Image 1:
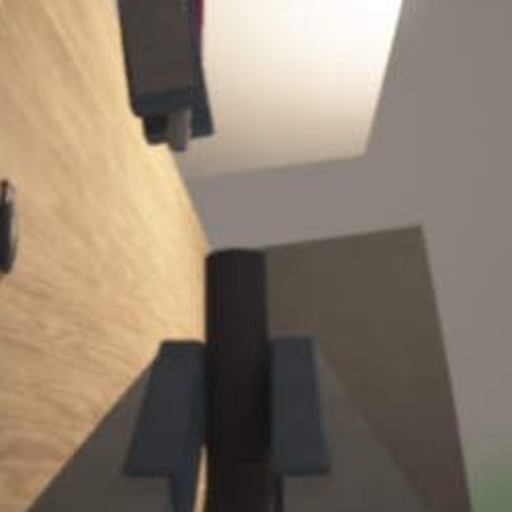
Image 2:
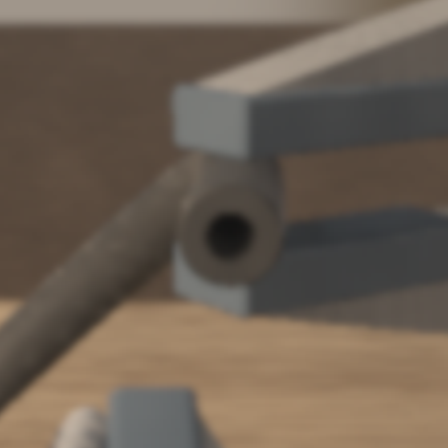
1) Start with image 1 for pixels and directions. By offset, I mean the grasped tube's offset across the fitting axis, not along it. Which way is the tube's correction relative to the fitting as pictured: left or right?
Left
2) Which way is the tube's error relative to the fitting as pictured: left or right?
Right
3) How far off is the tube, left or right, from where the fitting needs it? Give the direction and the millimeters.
9.3 mm right
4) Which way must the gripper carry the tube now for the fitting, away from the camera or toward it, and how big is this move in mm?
Away from the camera, 10.9 mm.
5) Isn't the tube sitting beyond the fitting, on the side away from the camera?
No
